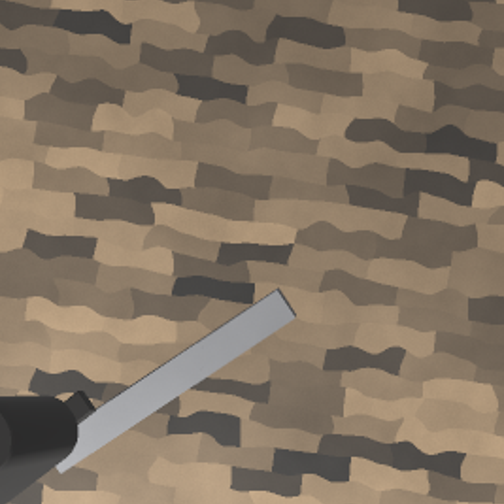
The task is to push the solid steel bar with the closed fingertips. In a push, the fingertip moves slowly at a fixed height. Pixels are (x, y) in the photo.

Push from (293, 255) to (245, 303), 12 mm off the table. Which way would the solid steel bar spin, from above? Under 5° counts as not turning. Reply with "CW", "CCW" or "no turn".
no turn
